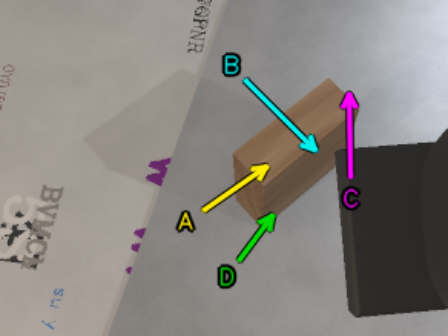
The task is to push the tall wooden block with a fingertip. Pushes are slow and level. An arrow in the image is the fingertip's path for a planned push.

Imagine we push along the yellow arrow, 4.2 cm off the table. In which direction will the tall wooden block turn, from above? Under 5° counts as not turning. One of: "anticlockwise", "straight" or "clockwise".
straight

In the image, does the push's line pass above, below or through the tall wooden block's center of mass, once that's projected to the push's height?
Through it

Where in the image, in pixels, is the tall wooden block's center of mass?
[293, 156]

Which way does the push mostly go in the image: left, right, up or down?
right

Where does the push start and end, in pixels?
From [204, 209] to [266, 166]
